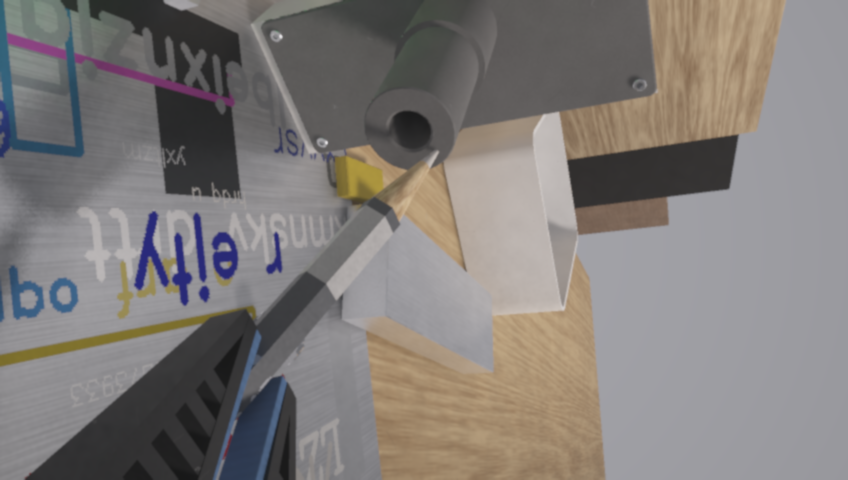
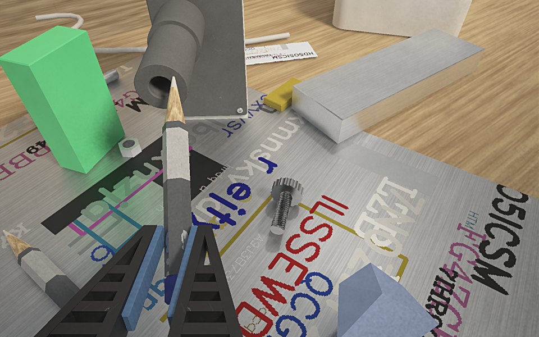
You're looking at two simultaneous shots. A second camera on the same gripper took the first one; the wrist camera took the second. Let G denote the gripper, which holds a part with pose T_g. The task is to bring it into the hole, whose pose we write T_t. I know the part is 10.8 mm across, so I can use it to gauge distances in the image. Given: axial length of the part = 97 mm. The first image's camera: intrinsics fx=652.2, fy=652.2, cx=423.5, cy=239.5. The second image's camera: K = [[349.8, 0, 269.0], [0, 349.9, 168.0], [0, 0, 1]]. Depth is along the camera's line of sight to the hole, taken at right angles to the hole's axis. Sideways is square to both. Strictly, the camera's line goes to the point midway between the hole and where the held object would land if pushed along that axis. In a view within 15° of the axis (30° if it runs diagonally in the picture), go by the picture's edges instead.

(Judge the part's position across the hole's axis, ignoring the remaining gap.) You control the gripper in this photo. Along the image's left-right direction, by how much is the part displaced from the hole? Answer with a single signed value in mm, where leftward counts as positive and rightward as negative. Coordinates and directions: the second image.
-3.8 mm

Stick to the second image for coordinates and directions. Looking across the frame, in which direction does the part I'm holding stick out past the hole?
To the right.

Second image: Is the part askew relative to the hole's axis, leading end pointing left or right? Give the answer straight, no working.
left

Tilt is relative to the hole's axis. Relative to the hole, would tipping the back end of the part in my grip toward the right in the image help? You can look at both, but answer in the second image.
No

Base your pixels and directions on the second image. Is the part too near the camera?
Yes

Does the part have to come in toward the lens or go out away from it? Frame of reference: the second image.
out

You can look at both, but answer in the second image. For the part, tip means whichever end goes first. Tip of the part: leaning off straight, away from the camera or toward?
Toward

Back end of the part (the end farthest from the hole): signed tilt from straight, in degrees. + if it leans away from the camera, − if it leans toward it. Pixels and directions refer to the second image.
19.6°
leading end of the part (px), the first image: (436, 151)
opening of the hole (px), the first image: (409, 131)
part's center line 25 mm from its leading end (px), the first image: (382, 212)
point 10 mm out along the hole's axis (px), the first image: (400, 150)
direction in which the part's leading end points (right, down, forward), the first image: [0.53, -0.67, 0.52]
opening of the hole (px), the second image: (161, 87)
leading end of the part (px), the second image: (173, 77)
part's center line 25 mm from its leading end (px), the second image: (174, 125)
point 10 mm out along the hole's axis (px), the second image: (157, 100)
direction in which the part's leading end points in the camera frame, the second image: [-0.12, -0.93, 0.36]
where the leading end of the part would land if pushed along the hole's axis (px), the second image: (173, 76)
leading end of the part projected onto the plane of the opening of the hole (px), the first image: (437, 150)
